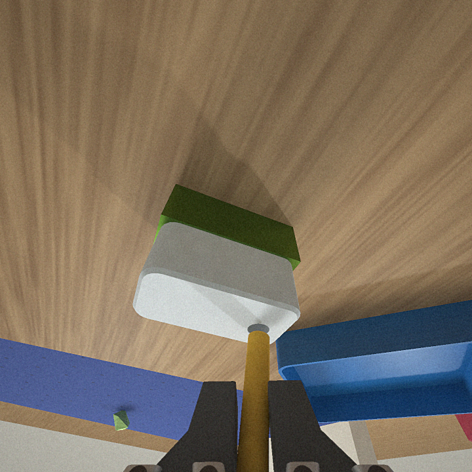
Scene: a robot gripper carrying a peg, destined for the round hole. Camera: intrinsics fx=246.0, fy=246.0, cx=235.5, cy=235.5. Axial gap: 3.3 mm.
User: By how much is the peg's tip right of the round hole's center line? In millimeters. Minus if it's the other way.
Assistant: +0.1
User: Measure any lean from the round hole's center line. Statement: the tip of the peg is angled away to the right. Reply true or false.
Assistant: true
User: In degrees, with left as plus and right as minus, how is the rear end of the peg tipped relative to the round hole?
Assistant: +4°
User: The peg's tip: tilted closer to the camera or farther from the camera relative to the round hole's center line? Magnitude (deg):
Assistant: Farther, 7°
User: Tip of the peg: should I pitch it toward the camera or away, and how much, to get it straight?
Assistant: Toward, 7°
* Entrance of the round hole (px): [258, 329]
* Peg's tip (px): [258, 337]
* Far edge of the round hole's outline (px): [258, 335]
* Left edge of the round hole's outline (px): [247, 329]
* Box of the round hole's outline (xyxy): [247, 323, 269, 335]
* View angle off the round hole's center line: 60°
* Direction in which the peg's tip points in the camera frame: [0.12, -0.53, 0.84]
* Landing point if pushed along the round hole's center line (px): [258, 329]
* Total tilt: 8°
